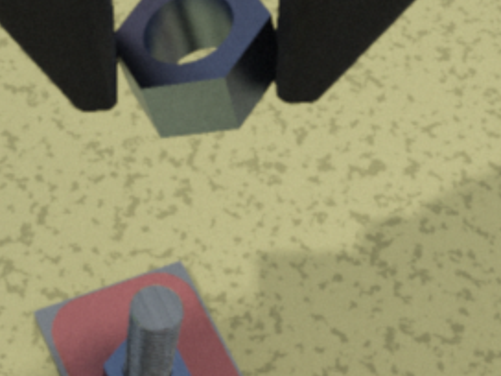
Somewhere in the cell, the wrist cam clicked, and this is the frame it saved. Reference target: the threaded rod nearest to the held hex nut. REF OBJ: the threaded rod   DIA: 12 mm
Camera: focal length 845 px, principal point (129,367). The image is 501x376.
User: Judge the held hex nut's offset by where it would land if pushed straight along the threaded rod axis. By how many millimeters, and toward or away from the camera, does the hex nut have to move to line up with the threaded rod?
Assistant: 2 mm away from the camera.
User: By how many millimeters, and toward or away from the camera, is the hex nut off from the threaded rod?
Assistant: 2 mm toward the camera.
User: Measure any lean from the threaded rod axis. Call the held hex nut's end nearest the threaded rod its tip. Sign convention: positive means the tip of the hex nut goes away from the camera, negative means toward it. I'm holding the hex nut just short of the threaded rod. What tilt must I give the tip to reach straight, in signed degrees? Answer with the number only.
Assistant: -4
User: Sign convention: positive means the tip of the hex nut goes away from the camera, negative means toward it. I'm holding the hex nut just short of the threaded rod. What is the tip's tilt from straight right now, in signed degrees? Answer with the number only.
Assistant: 4
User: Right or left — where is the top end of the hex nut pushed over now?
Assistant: It is pushed over to the left.
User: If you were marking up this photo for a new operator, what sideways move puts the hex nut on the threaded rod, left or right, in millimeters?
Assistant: Left, 2 mm
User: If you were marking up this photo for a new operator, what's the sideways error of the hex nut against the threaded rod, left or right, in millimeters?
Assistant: Right, 2 mm
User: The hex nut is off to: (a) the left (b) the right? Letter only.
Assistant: b
